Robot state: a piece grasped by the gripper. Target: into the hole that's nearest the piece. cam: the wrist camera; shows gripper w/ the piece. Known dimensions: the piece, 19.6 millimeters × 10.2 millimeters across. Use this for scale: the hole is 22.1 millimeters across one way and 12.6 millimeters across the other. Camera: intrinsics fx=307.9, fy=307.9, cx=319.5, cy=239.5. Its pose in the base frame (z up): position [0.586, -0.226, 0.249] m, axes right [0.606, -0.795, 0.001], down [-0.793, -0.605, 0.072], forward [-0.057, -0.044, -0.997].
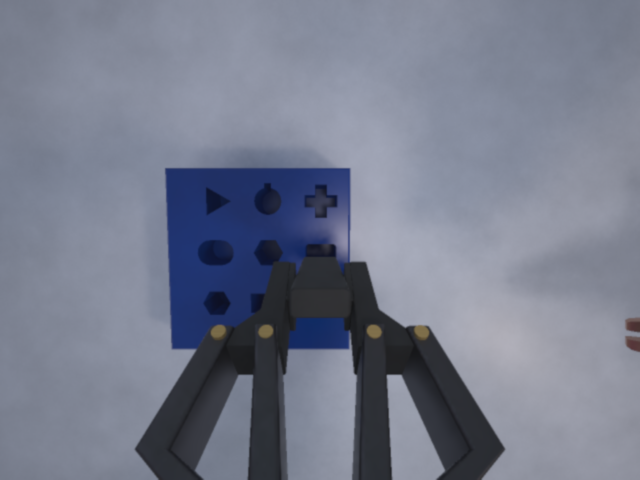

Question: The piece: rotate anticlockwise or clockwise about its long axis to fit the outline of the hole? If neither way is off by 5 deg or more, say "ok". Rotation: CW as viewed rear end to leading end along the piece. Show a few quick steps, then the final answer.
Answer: Across its leading end, its midline runs from (304, 265) to (335, 265)
Matched to the hole, that would run from (304, 265) to (335, 265)
So it's rolled about 0°
Answer: ok
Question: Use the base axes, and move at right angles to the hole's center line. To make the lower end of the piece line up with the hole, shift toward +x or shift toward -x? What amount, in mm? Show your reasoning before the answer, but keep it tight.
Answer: Move to the right ≈ 0.7 mm, along [0.61, -0.80, 0.00]
Move toward the bottom of the picture ≈ -2.8 mm, along [-0.80, -0.61, 0.00]
x: 0.7 × 0.61 + -2.8 × -0.8 = 2.7 mm
Answer: +x, 2.7 mm
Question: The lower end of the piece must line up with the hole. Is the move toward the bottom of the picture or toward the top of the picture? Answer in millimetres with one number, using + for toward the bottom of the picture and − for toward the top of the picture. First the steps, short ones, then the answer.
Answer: Leading end at (319, 265), hole at (320, 252)
Gap along the axis ≈ 39.1 mm
Pushed straight in, it lands at (319, 256)
Its miss has a component of 4.0 px toward the bottom of the picture
Scale that way ≈ 1.41 px/mm
Offset = 4.0 / 1.41 = 2.8 mm
Answer: -2.8
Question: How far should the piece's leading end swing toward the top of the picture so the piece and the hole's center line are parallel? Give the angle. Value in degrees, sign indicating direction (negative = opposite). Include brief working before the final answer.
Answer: Leading end at (319, 265)
50 mm back along its center line: (319, 283)
If it were straight, that would be at (320, 283)
The difference has a component of 0.0 px toward the top of the picture
At about 2.38 px/mm, that's 0.0 / 2.38 = 0.0 mm
Its rear end leans asin(0.0 / 50) = 0° that way
Answer: 0
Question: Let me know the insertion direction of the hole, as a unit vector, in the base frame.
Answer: [0.00, 0.00, -1.00]
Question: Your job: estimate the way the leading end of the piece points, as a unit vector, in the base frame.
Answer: [0.00, 0.00, -1.00]
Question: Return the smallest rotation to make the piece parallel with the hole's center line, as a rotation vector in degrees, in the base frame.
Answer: [0, 0, 0]
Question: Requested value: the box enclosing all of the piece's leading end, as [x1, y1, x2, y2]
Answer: [304, 257, 335, 273]
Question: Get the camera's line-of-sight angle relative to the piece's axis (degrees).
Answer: 9 deg
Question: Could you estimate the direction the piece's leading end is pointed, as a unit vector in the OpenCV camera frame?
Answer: [0.00, -0.07, 1.00]
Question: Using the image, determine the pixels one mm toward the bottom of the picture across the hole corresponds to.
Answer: 1.4
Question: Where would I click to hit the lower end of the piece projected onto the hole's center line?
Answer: (321, 260)
